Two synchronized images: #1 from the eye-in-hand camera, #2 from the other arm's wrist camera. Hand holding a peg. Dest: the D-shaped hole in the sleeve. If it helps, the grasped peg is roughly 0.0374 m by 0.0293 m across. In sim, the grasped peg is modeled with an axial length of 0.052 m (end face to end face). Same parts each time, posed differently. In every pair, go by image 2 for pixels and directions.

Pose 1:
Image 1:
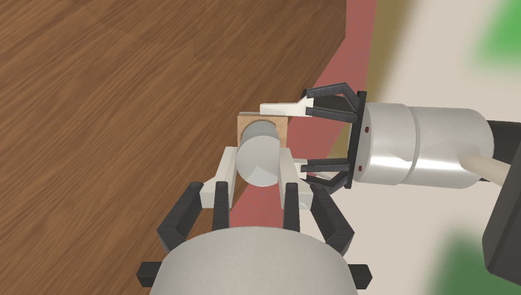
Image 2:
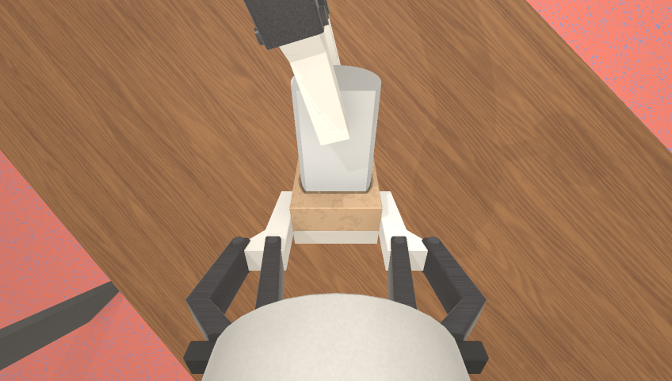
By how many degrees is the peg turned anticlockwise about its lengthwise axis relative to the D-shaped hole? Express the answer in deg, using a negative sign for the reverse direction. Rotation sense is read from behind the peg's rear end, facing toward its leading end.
0

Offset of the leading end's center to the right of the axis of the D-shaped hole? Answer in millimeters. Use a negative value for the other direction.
0.0

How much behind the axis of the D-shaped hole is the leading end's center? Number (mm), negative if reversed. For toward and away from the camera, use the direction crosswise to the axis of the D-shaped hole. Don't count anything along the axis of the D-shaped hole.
0.0

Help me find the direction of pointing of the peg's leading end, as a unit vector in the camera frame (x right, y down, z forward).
[0.00, 0.74, 0.67]

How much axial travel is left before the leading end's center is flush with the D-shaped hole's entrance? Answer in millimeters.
0.1 mm

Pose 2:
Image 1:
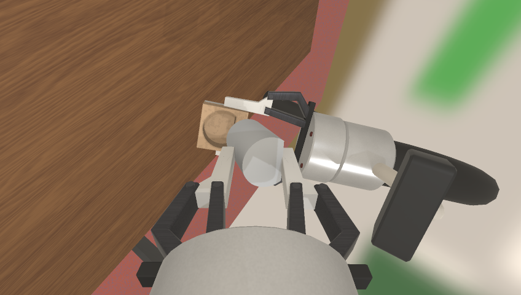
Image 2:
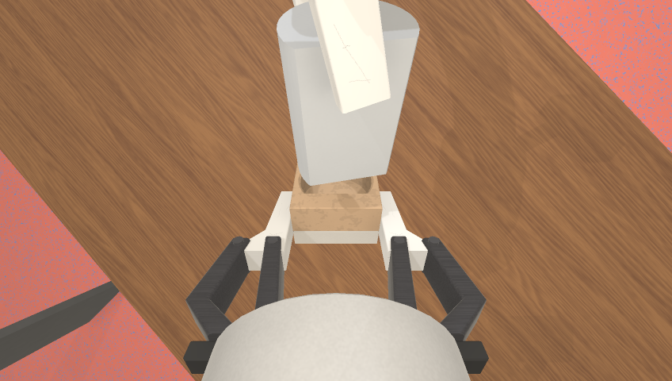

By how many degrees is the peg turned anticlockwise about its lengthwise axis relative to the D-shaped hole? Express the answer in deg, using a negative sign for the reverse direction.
11

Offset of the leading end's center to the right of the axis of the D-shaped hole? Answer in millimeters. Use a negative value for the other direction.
3.2

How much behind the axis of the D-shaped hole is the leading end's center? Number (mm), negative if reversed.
-21.7

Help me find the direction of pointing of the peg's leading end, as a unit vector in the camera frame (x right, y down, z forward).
[0.00, 0.60, 0.80]

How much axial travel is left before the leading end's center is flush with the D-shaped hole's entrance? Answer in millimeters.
27.8 mm

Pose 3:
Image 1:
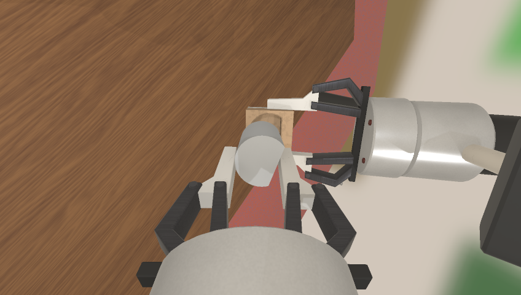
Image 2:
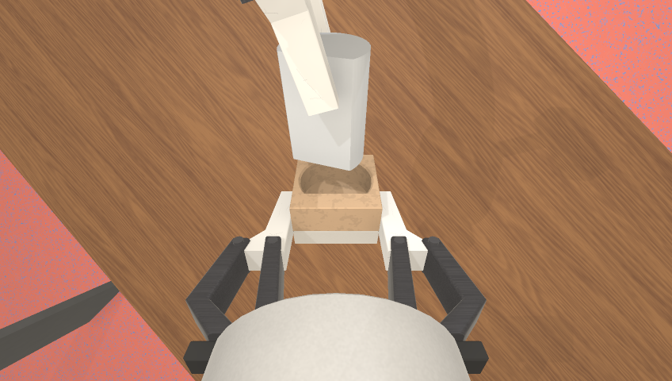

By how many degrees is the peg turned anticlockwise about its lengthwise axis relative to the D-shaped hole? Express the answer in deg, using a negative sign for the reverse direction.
-19

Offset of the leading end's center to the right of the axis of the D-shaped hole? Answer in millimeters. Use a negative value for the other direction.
-4.0

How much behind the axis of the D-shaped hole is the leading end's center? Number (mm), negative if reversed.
7.2

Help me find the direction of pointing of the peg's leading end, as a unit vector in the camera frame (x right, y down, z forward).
[0.01, 0.71, 0.70]

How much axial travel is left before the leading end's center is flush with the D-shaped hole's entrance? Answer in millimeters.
11.8 mm

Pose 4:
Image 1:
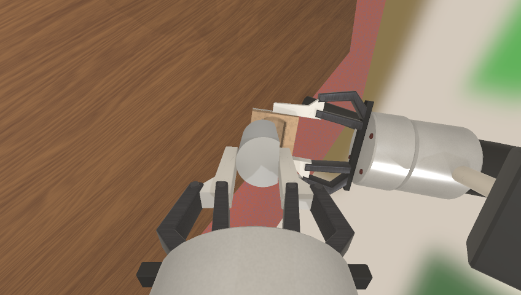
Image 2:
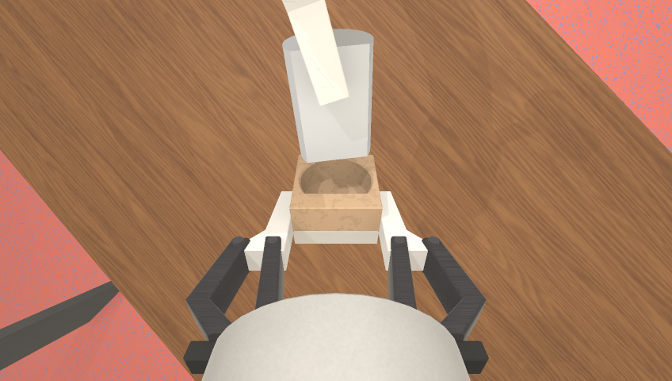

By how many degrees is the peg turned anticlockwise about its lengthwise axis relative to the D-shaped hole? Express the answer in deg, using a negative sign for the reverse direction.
6

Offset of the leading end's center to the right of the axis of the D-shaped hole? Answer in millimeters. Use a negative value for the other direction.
-0.4

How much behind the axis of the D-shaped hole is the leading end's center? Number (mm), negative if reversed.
10.0

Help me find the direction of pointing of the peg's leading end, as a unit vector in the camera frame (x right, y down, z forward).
[0.06, 0.74, 0.67]

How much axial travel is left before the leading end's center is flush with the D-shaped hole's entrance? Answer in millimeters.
12.8 mm
